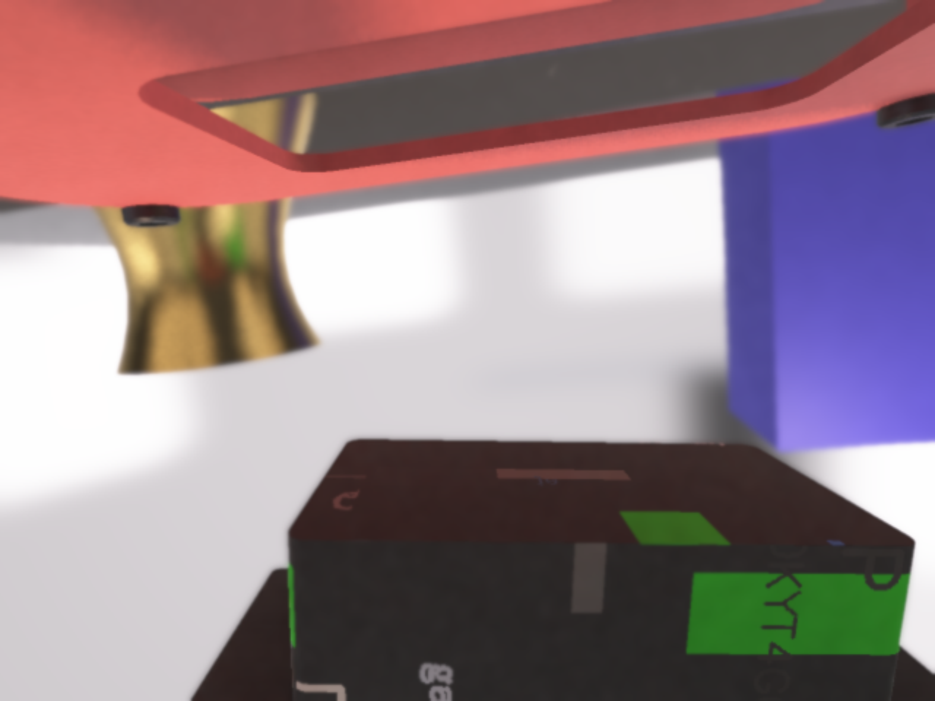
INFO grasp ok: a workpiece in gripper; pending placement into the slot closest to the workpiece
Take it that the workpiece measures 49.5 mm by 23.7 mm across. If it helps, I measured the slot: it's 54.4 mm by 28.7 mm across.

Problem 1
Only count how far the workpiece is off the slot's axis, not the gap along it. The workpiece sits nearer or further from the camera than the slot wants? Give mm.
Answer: Further, 3 mm.

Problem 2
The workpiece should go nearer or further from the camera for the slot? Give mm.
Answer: Nearer, 3 mm.

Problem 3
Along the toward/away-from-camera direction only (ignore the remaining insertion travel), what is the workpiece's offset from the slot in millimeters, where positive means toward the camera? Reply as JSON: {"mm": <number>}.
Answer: {"mm": -3}

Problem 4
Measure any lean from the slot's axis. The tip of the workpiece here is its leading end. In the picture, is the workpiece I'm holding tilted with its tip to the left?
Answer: No
